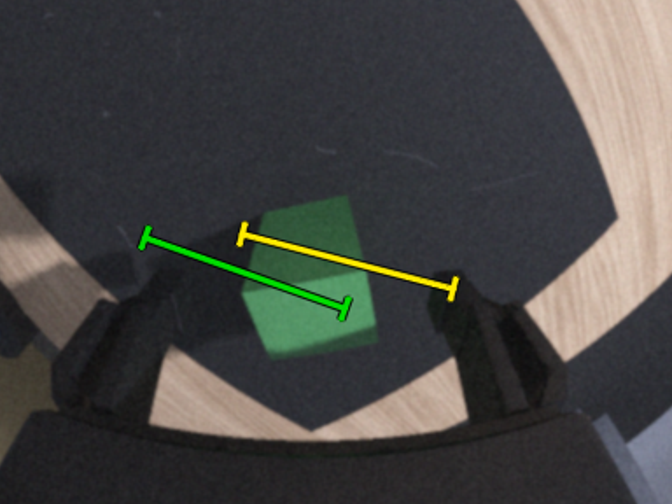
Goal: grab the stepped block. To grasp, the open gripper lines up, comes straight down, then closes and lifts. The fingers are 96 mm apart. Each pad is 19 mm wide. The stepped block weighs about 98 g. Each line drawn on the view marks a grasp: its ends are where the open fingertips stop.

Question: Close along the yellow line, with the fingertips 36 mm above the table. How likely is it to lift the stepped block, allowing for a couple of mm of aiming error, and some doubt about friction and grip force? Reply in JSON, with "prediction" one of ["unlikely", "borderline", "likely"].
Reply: {"prediction": "likely"}
